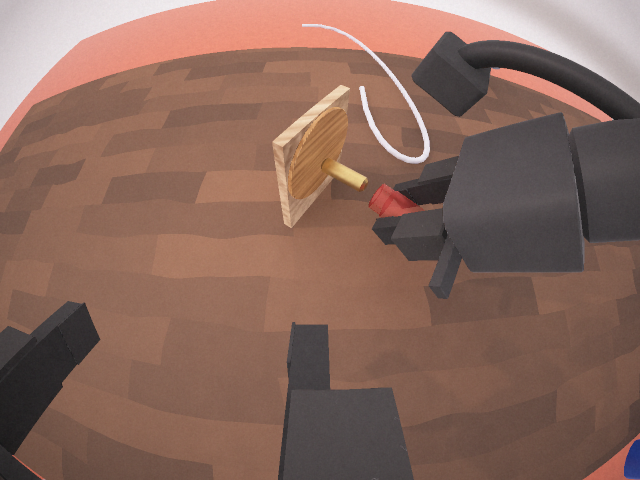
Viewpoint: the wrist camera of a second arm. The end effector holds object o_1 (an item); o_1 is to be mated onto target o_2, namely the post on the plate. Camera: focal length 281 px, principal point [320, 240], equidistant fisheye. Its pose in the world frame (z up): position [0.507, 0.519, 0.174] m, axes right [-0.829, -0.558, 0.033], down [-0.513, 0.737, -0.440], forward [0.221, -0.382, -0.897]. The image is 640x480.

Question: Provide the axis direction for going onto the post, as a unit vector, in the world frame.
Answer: [1.00, 0.00, 0.00]
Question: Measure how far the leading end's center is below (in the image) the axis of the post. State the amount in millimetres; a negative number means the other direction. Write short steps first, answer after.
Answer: Leading end at [376, 195], post at [365, 186]
Gap along the axis ≈ 8.6 mm
Pushed straight on, it lands at [365, 189]
Its miss has a component of 2.8 px toward the bottom of the picture
Scale that way ≈ 1.53 px/mm
Offset = 2.8 / 1.53 = 1.8 mm
Answer: 1.8
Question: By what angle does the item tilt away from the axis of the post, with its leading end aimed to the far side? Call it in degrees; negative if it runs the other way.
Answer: 3
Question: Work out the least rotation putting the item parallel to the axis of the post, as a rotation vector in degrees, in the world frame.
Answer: [0, 0, 6]
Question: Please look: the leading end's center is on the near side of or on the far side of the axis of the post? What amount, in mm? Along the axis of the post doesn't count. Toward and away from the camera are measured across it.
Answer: Hard to tell from this view: probably between 1.0 mm to the near side and 14.0 mm to the far side. I'd look again from closer, or from another side.
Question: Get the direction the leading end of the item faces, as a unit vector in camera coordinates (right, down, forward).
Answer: [-0.77, -0.59, 0.25]
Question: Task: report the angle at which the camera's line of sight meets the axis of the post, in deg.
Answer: 80 deg
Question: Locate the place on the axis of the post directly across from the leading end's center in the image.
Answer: [377, 192]
